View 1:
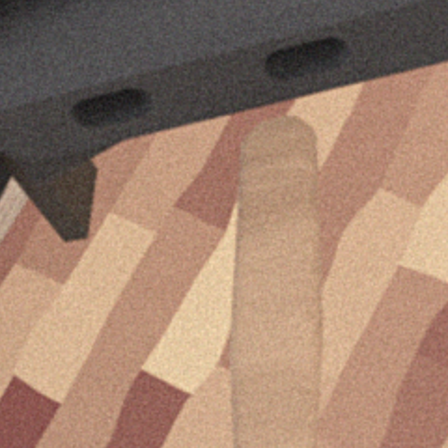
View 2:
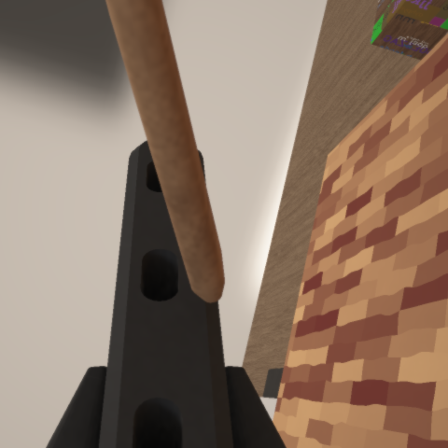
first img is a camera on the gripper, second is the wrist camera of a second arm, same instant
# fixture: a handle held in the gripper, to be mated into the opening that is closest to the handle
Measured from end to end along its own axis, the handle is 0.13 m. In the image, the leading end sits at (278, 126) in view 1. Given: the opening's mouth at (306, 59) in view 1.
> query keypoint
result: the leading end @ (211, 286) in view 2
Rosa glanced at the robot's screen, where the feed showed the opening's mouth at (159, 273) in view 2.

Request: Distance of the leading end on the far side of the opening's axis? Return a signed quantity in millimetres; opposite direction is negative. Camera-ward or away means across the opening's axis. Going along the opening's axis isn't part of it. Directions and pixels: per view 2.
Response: -6.3
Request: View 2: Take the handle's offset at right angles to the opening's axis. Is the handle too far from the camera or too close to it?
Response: Too close to the camera, by 6.3 mm.
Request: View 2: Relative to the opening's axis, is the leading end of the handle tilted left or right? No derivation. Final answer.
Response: Right
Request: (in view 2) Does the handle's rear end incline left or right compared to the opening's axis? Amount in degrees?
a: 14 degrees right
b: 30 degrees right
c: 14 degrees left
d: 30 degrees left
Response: c
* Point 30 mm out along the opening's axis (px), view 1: (323, 226)
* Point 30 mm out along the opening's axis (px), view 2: (158, 113)
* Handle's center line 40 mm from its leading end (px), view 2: (145, 38)
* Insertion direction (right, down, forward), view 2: [0.00, 0.79, 0.61]
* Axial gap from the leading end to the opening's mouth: 3.8 mm
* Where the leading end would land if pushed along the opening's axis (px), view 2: (210, 303)
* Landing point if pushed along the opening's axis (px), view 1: (277, 107)
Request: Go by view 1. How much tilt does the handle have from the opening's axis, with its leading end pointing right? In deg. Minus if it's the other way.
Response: 3
